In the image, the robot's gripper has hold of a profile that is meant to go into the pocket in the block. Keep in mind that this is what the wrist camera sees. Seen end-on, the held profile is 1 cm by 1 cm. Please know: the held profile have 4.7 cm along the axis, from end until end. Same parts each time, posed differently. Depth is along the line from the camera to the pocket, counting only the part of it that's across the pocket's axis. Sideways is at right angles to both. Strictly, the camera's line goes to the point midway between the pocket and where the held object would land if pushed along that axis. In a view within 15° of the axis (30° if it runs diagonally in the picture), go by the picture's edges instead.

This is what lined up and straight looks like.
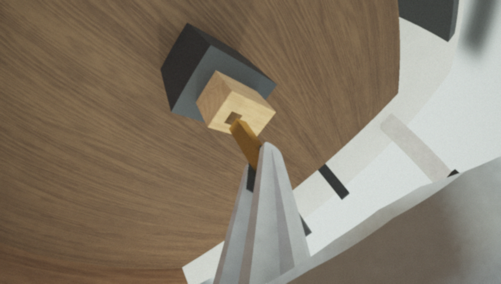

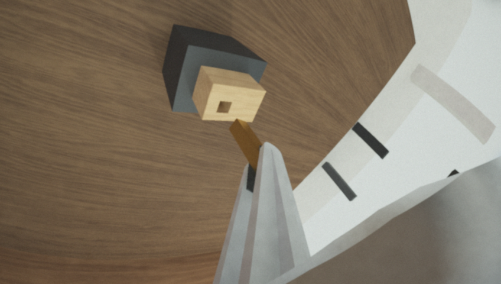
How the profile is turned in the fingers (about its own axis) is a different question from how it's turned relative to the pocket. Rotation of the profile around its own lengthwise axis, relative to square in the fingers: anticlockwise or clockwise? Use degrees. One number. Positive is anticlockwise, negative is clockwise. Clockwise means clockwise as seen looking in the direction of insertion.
0
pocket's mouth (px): [224, 107]
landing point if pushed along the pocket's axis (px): [225, 107]

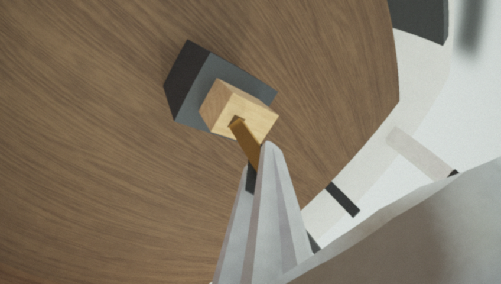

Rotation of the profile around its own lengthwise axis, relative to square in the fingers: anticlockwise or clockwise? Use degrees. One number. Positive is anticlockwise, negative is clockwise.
-18
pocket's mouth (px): [236, 123]
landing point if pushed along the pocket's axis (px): [234, 122]

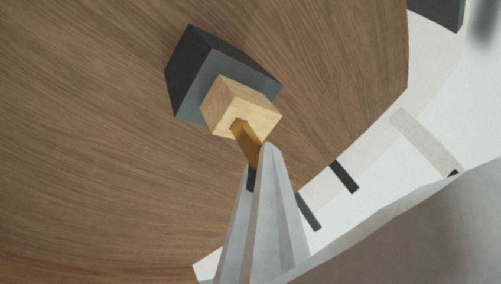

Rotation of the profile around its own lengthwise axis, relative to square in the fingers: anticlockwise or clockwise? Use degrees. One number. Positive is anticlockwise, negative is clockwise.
3
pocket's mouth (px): [238, 124]
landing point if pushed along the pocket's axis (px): [238, 124]

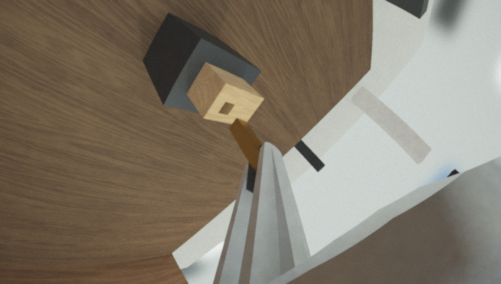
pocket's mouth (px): [226, 108]
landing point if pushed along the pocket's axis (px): [223, 108]

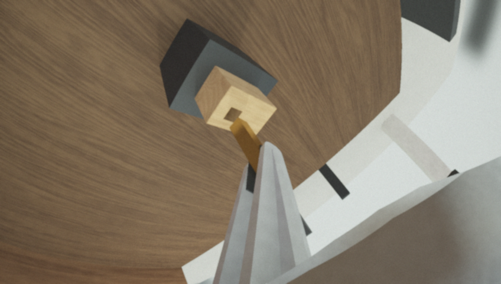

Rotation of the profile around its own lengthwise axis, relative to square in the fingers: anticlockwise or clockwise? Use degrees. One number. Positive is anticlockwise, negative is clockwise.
-6
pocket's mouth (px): [232, 115]
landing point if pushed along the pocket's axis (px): [235, 119]
